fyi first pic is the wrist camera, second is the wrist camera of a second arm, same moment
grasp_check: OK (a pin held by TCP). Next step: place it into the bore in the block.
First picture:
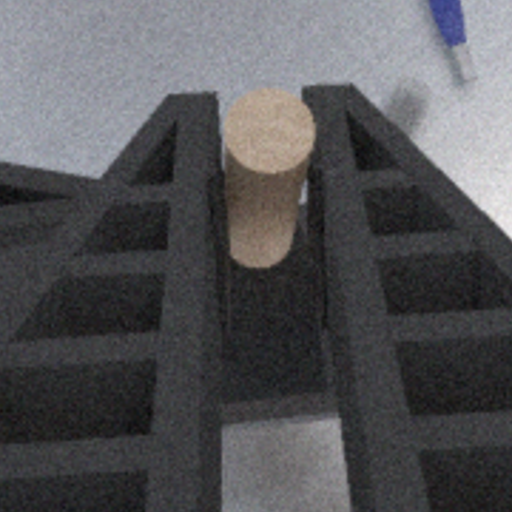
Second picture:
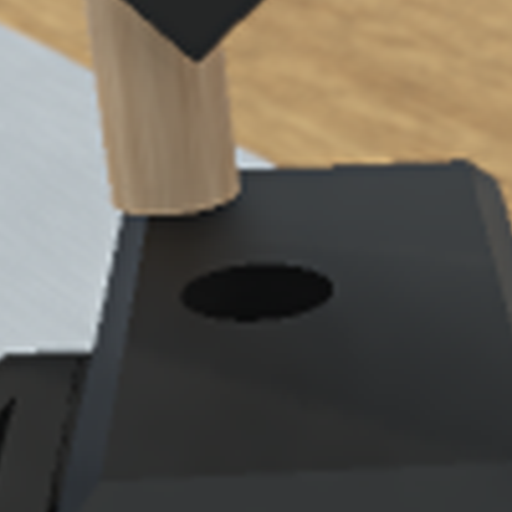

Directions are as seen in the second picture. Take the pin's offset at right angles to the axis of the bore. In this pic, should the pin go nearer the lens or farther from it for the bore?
Nearer
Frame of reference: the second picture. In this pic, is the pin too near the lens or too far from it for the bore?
Too far
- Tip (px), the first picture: (258, 234)
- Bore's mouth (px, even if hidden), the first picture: (127, 294)
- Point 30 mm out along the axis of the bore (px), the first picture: (87, 238)
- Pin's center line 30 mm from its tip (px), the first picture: (267, 145)
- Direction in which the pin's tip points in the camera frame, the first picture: [-0.04, 0.36, 0.93]
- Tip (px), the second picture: (175, 195)
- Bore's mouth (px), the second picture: (257, 291)
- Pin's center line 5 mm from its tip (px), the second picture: (165, 114)
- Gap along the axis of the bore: 0 mm
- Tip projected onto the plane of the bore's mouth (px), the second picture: (176, 201)
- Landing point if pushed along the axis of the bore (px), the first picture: (258, 235)
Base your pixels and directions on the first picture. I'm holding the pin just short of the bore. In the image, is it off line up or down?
up
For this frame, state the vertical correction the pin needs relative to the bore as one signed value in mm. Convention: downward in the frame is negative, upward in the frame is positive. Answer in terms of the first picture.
-7 mm
